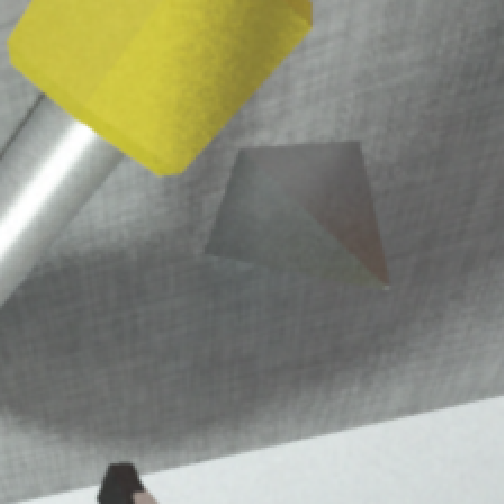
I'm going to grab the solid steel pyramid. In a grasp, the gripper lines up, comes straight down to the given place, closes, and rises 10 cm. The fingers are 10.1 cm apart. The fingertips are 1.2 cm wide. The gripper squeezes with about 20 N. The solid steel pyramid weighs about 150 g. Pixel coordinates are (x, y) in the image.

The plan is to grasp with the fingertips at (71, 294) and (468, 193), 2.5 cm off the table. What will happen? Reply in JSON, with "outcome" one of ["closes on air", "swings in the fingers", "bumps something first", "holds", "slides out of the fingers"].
{"outcome": "holds"}
